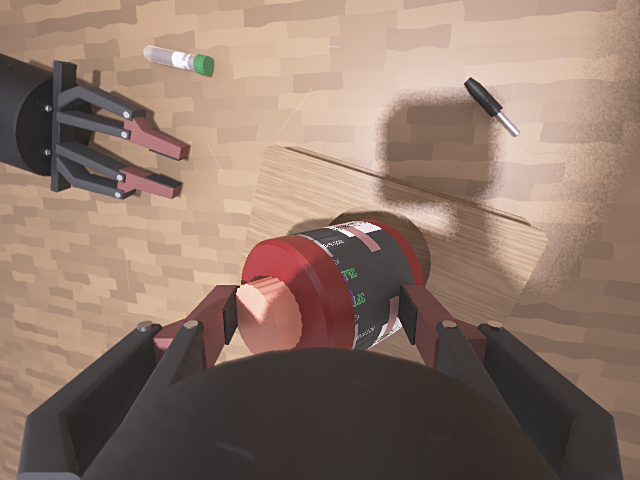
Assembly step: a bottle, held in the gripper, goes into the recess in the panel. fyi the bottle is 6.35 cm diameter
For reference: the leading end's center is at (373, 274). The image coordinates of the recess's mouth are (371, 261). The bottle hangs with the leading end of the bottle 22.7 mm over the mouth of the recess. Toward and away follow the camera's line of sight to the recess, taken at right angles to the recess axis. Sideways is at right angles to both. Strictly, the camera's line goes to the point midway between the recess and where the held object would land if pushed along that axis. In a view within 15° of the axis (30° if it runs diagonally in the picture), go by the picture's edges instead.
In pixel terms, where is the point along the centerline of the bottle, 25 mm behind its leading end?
(344, 286)

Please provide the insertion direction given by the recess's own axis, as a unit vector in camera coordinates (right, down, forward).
[0.32, -0.24, 0.92]

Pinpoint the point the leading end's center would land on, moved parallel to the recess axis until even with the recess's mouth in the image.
(380, 262)

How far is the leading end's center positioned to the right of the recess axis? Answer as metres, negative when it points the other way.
0.0051

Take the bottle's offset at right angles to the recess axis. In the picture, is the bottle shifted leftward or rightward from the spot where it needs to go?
It's shifted rightward.

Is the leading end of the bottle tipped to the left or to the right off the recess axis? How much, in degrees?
25° right

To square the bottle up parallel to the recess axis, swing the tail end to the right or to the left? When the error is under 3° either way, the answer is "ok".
right
